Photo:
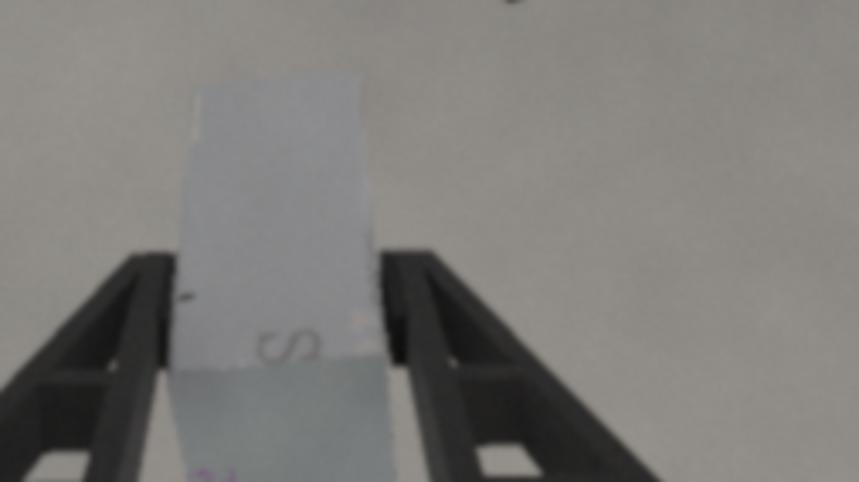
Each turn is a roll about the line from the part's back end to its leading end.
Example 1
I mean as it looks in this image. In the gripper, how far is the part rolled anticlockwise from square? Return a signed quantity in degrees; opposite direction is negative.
6
